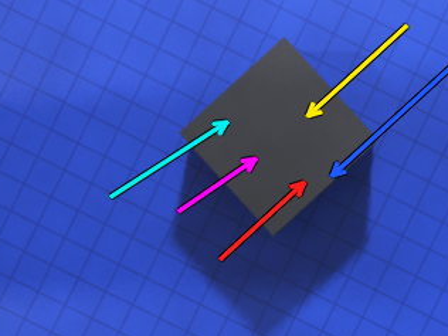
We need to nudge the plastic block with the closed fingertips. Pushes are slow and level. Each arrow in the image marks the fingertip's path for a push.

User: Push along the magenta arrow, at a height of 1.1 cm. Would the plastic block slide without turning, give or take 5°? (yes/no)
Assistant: yes
